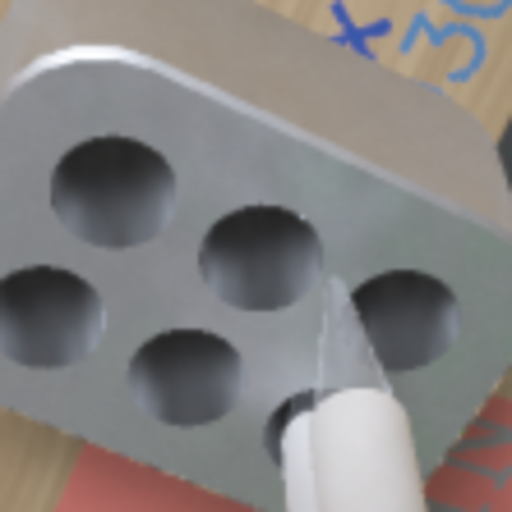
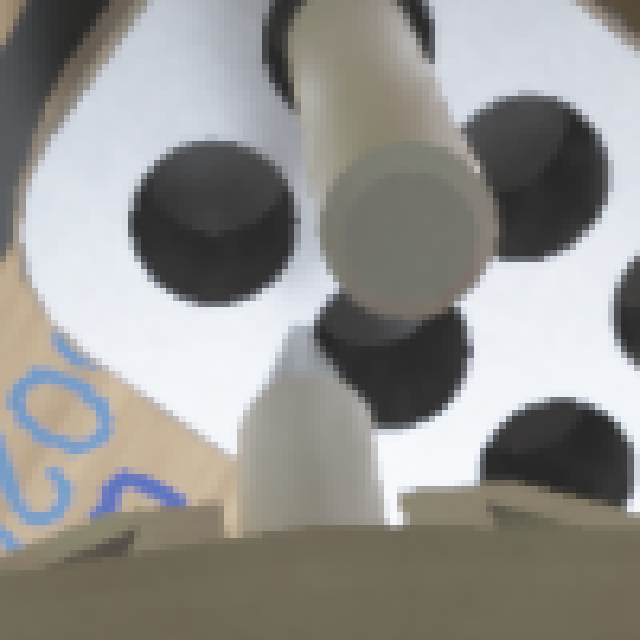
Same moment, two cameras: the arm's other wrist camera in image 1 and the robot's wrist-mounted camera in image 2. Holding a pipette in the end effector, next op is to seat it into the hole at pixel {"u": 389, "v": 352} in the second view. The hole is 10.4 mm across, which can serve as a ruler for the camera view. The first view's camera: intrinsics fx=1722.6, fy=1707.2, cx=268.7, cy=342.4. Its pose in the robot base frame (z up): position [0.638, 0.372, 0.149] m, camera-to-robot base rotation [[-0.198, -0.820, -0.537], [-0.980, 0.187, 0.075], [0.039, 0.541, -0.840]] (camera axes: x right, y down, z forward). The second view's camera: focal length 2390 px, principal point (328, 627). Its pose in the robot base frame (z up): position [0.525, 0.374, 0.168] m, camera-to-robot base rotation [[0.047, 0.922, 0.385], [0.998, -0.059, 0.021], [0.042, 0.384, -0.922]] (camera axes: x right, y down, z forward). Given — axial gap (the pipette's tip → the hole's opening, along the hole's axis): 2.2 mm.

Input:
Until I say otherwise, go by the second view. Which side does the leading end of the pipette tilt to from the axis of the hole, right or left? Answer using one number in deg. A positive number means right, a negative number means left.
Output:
1

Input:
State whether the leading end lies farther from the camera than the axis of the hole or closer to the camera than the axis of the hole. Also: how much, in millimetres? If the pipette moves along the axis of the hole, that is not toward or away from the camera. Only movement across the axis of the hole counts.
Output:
Closer, 3.0 mm

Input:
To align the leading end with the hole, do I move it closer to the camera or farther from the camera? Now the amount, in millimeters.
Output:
Farther, 3.0 mm

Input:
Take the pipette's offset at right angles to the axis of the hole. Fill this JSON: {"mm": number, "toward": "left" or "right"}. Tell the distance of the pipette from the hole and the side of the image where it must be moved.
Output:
{"mm": 5.3, "toward": "right"}

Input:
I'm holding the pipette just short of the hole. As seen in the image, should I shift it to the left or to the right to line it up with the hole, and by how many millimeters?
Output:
To the right, 5.3 mm
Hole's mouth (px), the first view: (261, 259)
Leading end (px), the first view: (334, 282)
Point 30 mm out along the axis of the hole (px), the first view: (276, 475)
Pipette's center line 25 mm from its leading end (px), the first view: (363, 461)
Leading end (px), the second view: (297, 332)
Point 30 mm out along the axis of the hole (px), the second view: (428, 516)
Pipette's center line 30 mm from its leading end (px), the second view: (310, 495)
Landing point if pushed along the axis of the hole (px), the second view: (296, 322)
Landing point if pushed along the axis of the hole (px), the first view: (332, 269)
